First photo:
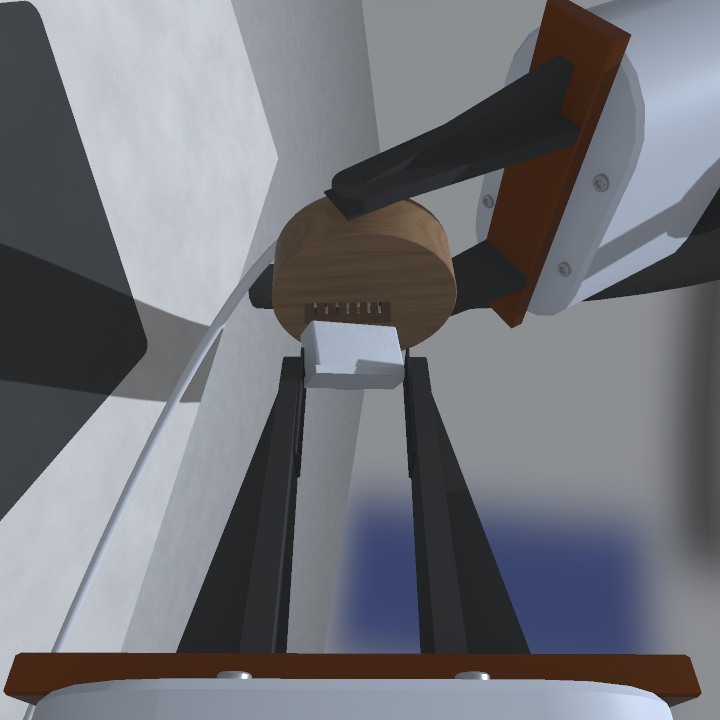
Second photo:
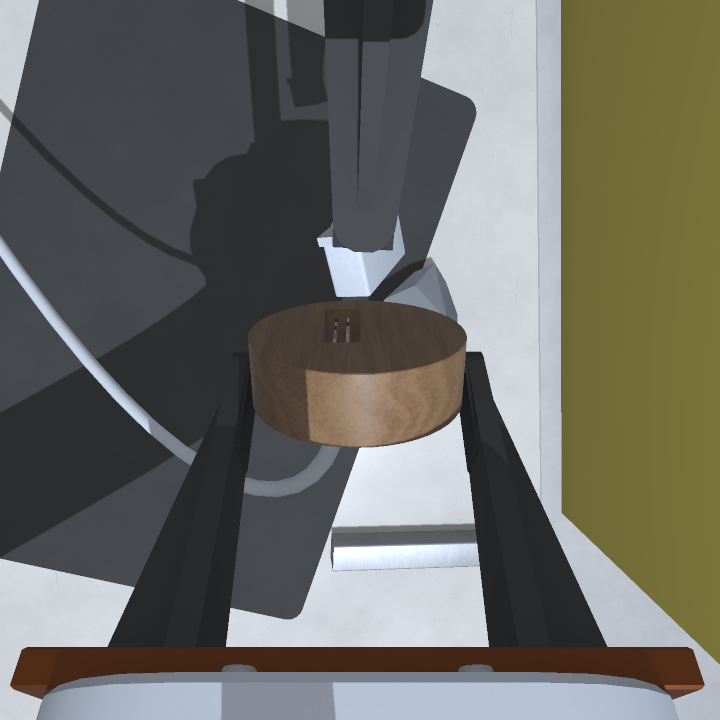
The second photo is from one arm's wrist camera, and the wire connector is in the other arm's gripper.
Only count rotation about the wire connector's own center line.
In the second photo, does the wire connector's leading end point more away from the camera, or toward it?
Away
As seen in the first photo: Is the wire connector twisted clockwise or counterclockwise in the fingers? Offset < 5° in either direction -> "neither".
Clockwise
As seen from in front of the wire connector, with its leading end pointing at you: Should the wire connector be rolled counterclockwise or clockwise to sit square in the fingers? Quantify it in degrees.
Clockwise, 25.4°
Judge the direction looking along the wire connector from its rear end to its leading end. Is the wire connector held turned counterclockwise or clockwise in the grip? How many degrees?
Clockwise, 25.4°
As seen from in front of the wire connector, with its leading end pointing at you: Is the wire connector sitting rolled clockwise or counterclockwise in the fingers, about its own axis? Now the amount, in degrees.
Counterclockwise, 25.4°
